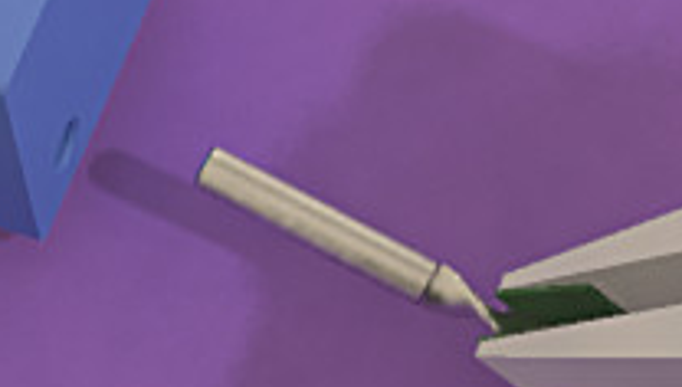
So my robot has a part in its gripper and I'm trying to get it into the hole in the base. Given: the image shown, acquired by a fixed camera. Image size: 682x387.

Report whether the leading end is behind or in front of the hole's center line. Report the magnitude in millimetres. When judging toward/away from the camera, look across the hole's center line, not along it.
Unclear from this view: somewhere between 5.0 mm in front and 6.0 mm behind. I'd look again from closer, or from another side.
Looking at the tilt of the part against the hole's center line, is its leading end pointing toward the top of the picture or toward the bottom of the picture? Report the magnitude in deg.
up, 10°
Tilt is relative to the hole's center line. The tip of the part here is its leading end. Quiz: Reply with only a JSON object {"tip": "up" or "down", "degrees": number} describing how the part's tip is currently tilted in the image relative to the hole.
{"tip": "up", "degrees": 10}
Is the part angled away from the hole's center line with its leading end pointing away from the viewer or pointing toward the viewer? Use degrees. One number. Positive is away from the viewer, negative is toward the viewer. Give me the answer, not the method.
-4
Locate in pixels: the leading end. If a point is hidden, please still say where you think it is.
(203, 165)
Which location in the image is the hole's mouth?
(66, 145)
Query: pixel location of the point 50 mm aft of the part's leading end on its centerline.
(440, 290)
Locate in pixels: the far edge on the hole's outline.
(72, 146)
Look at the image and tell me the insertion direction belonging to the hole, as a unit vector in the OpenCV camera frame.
[-0.95, -0.29, 0.15]
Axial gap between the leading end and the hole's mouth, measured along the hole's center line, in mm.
25.9 mm
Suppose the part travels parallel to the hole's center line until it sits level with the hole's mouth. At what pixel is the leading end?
(74, 124)
